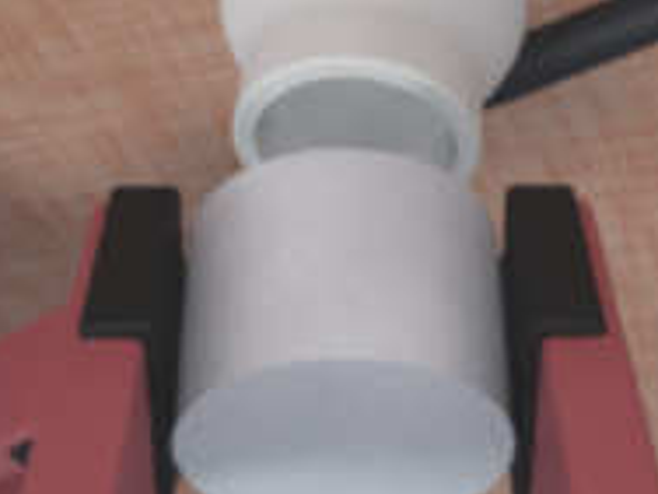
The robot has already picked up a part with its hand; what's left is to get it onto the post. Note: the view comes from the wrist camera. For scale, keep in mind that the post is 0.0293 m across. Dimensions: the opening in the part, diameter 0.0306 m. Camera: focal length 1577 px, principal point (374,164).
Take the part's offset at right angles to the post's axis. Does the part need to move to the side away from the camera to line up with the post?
No

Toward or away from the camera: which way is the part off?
Away from the camera

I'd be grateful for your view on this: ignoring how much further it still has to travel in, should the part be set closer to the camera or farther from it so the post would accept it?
closer

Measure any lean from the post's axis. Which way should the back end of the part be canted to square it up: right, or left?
It should be canted left.

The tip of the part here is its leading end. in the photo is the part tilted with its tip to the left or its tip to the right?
left

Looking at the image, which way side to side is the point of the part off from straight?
Left
